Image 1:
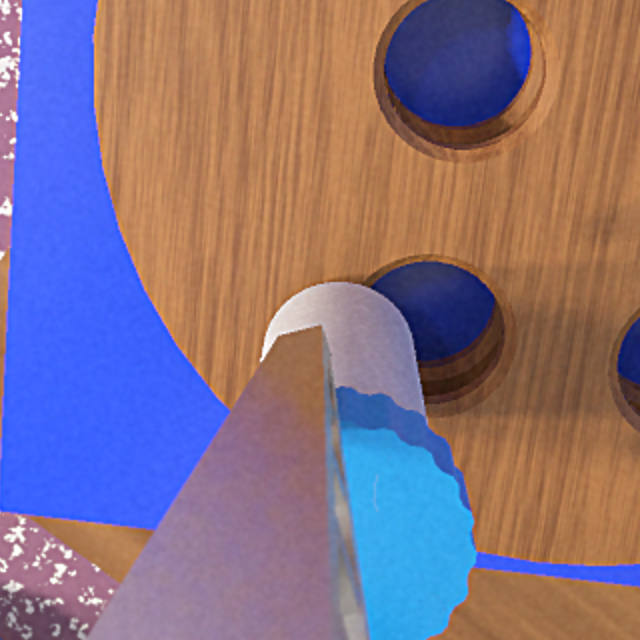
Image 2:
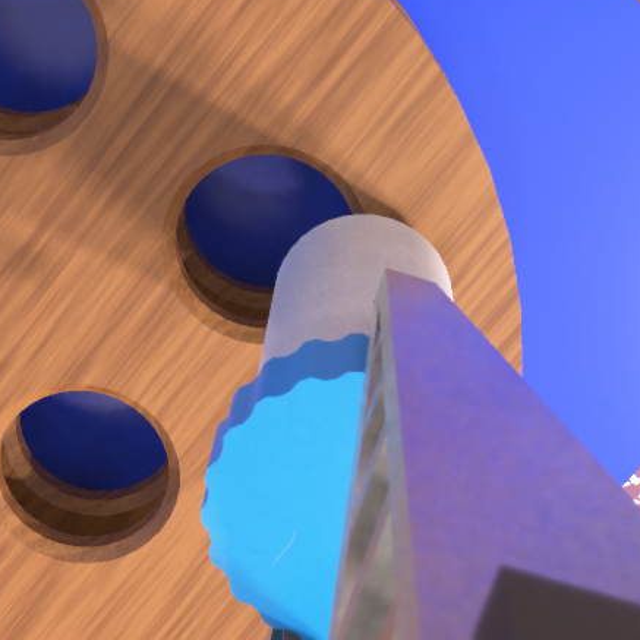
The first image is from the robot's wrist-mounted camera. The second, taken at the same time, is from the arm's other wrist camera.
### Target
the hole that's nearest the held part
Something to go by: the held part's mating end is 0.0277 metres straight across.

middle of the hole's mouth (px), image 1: [429, 337]
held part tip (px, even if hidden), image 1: [338, 352]
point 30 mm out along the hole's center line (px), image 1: [437, 408]
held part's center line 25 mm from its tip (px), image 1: [338, 406]
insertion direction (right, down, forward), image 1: [0.03, -0.23, 0.97]
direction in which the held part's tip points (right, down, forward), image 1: [0.00, -0.19, 0.98]
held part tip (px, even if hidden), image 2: [362, 297]
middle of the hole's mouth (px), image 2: [265, 246]
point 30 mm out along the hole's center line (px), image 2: [260, 311]
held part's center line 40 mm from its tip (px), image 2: [360, 403]
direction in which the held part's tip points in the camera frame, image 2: [0.03, -0.34, 0.94]
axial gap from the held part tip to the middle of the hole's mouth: 3.2 mm
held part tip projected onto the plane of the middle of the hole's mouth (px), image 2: [362, 290]
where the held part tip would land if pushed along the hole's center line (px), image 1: [339, 345]
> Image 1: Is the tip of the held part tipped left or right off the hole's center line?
left
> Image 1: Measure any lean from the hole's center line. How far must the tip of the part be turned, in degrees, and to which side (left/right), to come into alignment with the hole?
2 degrees, right
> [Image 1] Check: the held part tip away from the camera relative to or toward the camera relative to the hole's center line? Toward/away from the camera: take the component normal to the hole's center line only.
away
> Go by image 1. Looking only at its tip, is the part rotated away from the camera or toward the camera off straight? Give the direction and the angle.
Away from the camera, 2°
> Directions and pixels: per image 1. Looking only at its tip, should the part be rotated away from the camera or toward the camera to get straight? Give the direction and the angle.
Toward the camera, 2°
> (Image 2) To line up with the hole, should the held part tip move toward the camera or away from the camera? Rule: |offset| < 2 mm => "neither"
toward
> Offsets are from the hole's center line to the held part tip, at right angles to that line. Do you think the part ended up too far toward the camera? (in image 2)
No
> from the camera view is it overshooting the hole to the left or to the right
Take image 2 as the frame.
to the right
